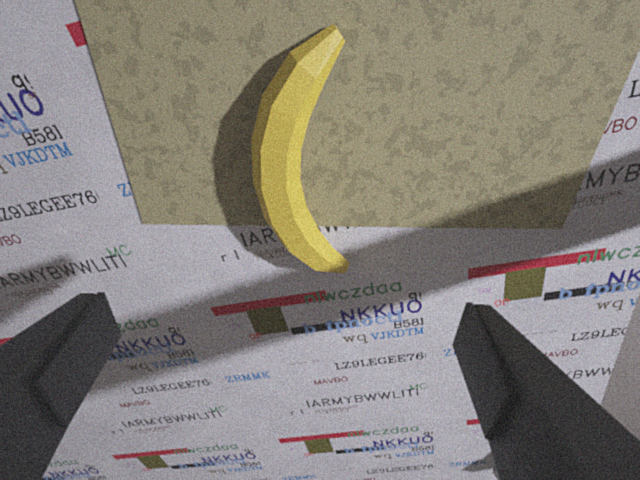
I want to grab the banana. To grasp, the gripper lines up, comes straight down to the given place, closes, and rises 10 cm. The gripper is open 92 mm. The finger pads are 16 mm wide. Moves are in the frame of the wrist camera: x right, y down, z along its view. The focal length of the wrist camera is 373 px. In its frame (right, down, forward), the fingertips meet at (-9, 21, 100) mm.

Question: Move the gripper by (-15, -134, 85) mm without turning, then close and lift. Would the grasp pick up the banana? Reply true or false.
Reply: false

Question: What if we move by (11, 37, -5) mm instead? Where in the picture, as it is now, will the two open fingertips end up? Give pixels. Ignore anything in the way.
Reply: (146, 464) and (507, 474)

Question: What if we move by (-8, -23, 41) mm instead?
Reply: (154, 231) and (397, 238)

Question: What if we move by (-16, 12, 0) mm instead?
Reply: (53, 358) and (396, 368)

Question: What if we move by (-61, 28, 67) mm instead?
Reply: (59, 348) and (265, 353)

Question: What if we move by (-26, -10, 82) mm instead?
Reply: (153, 260) and (342, 265)

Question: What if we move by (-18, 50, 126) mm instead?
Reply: (199, 355) and (351, 359)

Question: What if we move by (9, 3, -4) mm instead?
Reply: (140, 330) and (499, 341)
